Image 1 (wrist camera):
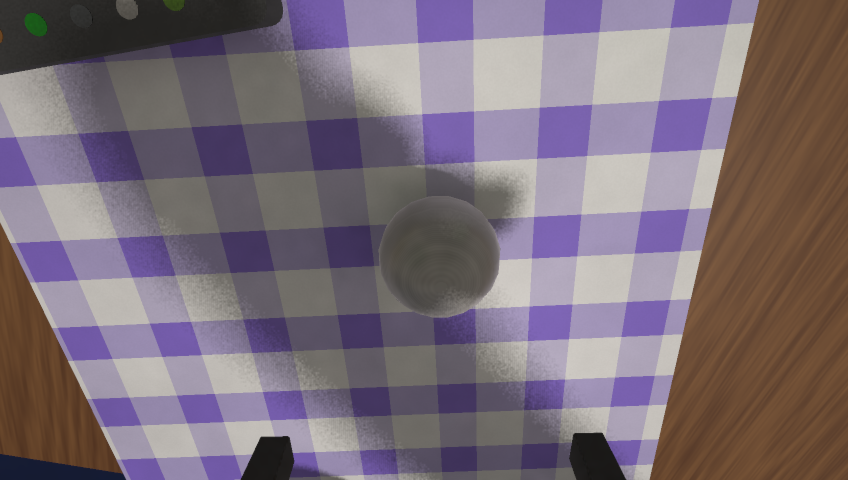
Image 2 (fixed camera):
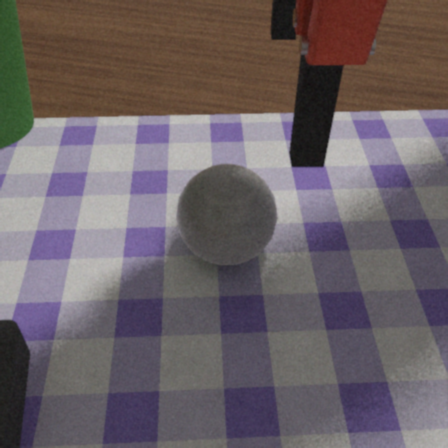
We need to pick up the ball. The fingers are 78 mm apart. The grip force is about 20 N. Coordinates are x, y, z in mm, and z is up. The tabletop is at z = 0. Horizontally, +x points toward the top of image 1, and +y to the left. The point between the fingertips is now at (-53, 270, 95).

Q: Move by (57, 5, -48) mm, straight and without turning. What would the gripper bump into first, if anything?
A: Nothing

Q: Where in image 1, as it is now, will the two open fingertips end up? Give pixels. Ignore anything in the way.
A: (296, 200) and (537, 196)

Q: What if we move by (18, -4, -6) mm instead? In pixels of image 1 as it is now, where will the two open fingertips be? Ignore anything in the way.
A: (304, 385) and (589, 381)

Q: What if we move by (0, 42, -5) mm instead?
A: (153, 434) and (421, 431)

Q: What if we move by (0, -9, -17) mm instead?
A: (334, 404) and (583, 401)

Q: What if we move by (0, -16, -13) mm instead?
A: (355, 414) and (610, 411)

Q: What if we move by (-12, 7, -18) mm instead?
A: (289, 429) and (528, 427)

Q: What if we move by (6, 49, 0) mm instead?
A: (110, 434) and (393, 431)
